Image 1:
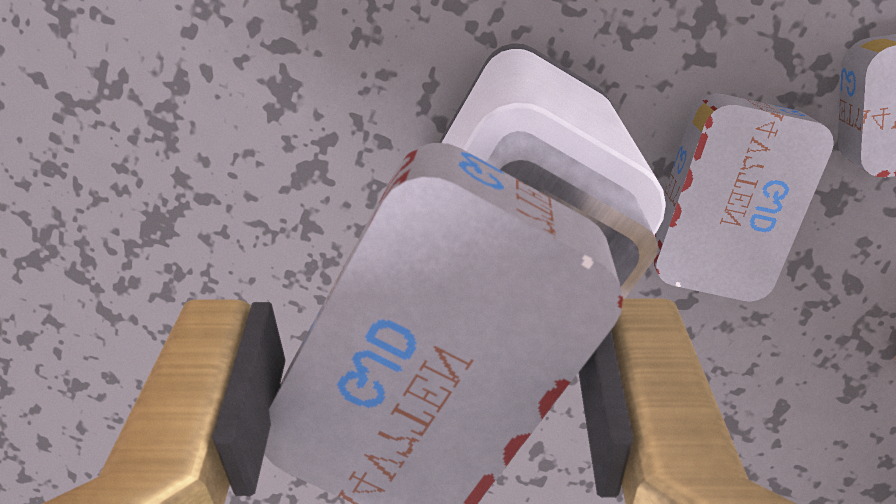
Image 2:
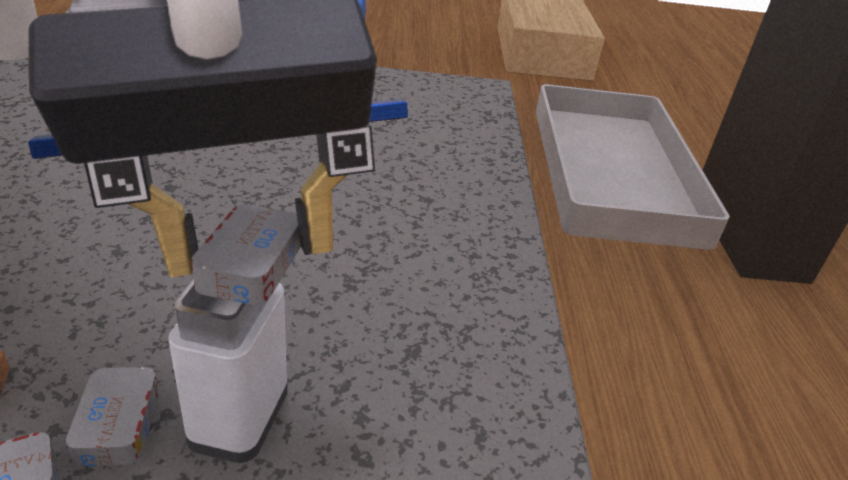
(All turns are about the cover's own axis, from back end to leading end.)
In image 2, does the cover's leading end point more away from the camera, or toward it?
Away

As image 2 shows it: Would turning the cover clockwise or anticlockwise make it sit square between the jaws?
Anticlockwise

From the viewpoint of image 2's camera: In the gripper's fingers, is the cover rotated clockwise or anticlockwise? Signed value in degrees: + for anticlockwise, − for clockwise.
-29.3

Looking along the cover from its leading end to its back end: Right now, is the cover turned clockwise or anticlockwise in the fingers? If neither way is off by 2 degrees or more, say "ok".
Anticlockwise

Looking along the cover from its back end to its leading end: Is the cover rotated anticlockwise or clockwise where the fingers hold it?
Clockwise
